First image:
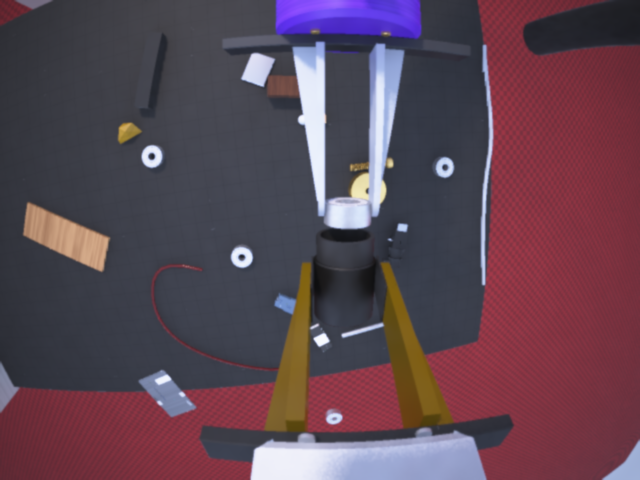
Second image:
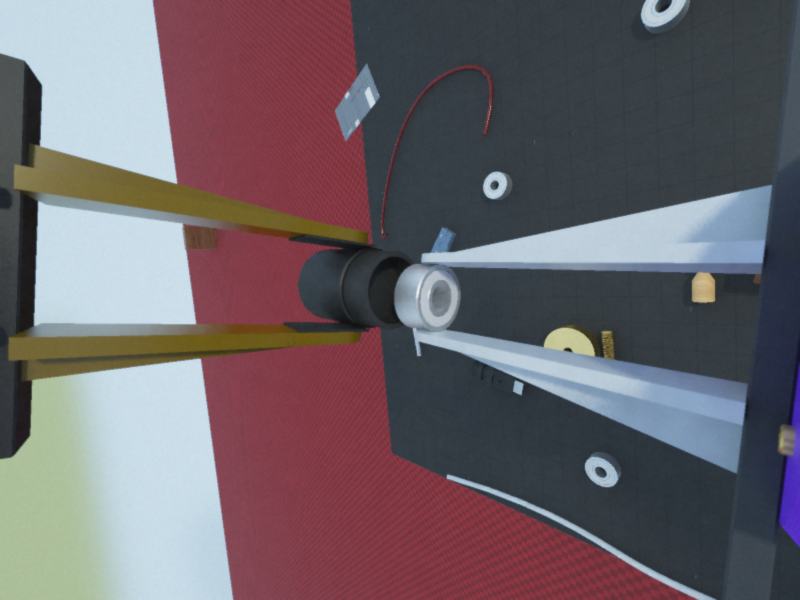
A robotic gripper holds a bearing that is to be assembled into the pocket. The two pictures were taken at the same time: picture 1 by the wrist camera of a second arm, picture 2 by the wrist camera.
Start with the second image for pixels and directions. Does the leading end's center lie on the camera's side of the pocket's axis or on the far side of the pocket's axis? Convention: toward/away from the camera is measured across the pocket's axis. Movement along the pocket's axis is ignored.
Far side

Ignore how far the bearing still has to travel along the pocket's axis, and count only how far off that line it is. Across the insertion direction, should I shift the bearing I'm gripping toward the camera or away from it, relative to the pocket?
I should shift it toward the camera.

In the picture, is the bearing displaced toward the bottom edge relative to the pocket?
Yes

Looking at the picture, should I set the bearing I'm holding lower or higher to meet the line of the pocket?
higher

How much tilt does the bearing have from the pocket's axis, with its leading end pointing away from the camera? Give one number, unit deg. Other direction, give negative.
0
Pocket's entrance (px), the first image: (345, 234)
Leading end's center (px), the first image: (347, 222)
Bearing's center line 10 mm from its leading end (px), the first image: (347, 204)
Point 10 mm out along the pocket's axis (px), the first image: (345, 216)
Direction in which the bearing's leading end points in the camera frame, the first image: [0.00, 0.95, 0.30]
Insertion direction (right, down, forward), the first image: [0.00, 0.95, 0.30]
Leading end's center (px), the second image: (417, 296)
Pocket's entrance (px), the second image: (394, 290)
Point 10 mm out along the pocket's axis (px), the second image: (413, 292)
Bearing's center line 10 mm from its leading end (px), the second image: (437, 298)
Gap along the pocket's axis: 4.5 mm
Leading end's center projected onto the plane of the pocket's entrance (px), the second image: (409, 295)
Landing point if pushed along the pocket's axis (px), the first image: (347, 230)
